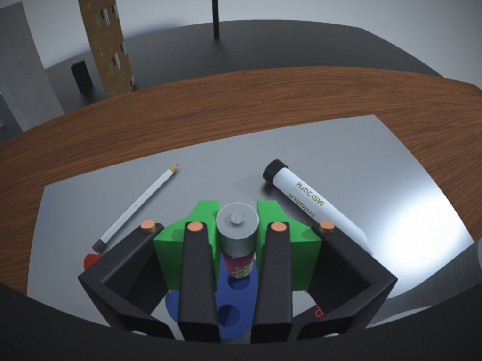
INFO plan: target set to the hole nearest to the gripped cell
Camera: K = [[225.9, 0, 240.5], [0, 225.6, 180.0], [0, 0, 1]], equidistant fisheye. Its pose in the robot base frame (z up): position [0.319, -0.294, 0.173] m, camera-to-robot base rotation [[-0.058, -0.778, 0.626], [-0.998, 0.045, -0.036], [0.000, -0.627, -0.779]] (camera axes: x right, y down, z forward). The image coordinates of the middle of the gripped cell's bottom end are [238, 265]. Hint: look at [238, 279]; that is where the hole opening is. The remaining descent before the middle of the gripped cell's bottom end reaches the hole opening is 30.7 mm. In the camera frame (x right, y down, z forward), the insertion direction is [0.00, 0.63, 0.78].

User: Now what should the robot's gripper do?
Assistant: It's lined up and straight, so push it straight in.
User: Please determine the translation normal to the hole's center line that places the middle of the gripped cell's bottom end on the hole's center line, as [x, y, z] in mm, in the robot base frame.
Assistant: [-0.1, 0.3, 0.0]
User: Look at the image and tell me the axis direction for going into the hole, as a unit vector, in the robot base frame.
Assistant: [0.00, 0.00, -1.00]
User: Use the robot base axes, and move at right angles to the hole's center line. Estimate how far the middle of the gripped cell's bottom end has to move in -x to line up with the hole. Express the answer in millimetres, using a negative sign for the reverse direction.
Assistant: 0
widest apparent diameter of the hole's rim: 23 px
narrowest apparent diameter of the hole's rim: 22 px
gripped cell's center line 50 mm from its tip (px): [237, 219]
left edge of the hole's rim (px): [227, 279]
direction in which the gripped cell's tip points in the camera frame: [0.00, 0.63, 0.78]
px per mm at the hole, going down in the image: 1.5
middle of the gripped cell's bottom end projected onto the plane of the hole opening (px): [239, 279]
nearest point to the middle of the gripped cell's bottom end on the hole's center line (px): [238, 265]
